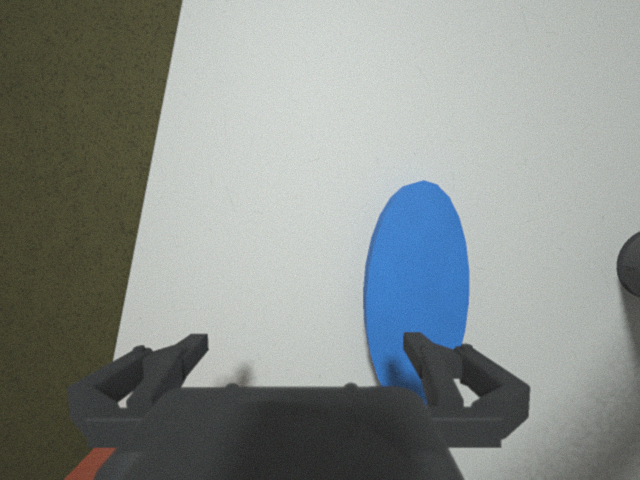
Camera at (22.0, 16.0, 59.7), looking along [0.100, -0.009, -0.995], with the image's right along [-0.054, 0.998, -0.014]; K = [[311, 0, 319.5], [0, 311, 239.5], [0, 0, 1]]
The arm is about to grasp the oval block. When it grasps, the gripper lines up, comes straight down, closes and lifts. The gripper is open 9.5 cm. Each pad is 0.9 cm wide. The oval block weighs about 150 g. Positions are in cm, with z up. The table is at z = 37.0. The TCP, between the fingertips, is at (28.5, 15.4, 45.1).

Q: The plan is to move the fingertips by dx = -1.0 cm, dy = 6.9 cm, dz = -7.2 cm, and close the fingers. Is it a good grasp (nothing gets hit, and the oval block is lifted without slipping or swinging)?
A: Yes.

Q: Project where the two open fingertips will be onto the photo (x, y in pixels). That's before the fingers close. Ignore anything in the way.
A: (341, 291) and (475, 290)
